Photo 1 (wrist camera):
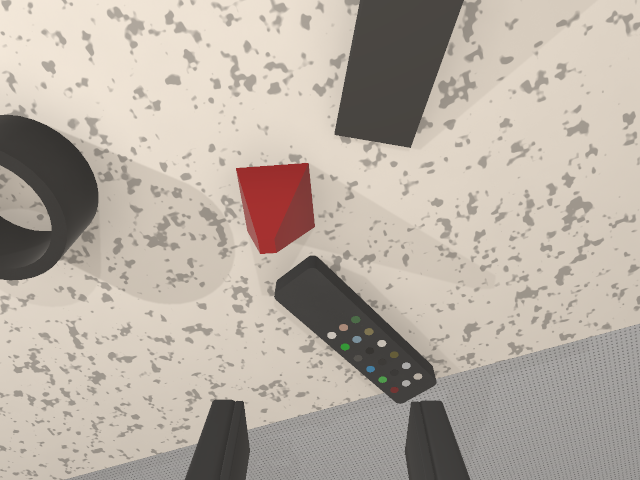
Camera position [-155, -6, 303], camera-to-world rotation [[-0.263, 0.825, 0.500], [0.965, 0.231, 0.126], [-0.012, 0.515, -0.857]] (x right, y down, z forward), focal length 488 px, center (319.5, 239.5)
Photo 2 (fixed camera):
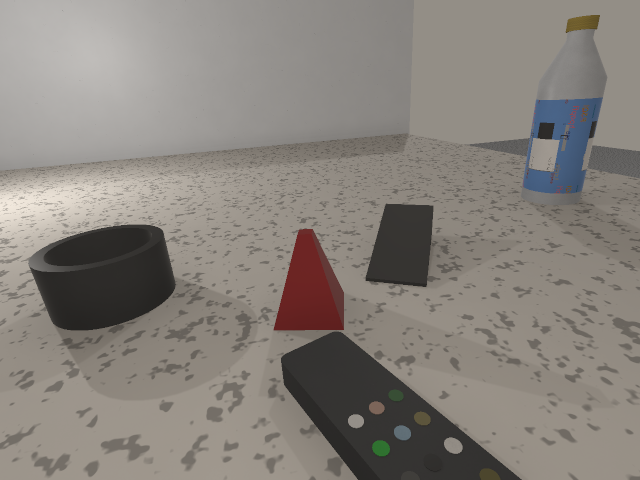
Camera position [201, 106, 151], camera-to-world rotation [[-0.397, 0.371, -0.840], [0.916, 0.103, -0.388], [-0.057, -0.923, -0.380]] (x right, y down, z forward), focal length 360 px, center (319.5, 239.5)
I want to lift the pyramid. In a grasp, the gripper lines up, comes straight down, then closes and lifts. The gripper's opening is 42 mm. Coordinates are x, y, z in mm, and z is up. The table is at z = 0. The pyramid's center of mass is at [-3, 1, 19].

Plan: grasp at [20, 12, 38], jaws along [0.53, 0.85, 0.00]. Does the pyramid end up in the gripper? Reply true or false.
false
